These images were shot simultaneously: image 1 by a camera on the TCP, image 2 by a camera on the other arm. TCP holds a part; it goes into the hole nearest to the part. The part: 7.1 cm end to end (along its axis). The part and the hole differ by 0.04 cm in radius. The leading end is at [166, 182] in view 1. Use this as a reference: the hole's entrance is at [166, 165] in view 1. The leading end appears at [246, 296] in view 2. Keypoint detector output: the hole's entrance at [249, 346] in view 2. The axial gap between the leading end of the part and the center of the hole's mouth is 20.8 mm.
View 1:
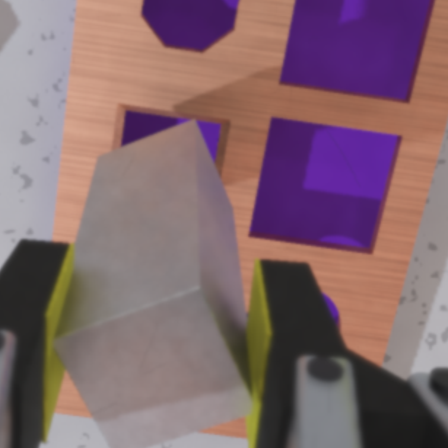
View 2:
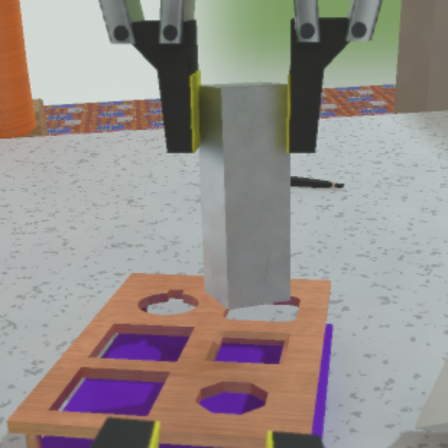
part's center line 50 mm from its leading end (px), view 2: [243, 150]

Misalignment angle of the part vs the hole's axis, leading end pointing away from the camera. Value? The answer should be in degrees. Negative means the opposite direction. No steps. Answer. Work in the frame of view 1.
-2.8
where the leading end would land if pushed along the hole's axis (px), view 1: [169, 152]

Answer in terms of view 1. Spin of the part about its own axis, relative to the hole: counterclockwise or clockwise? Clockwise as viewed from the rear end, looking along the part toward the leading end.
counterclockwise

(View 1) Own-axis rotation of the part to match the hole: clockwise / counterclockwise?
clockwise
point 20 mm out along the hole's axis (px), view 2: [248, 295]

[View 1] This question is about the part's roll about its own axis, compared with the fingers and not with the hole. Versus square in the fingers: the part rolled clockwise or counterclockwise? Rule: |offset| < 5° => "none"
counterclockwise

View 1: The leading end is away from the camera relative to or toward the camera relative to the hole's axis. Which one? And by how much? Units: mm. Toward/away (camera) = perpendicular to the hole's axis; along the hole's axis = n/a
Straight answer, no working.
toward, 3 mm

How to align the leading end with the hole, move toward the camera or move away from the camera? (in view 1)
away
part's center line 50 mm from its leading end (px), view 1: [159, 300]

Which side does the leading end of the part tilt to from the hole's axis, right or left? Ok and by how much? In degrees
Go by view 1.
left, 1.1°
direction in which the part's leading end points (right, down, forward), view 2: [0.03, 0.93, 0.36]
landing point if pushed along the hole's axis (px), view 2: [247, 350]
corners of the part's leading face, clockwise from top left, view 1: [97, 155], [194, 118], [233, 207], [139, 241]
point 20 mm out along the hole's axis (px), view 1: [163, 194]

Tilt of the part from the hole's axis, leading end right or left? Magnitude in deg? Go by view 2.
right, 0.8°

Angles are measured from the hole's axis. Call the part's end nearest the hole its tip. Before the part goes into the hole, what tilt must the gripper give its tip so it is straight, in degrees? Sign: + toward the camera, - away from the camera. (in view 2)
-2.9°
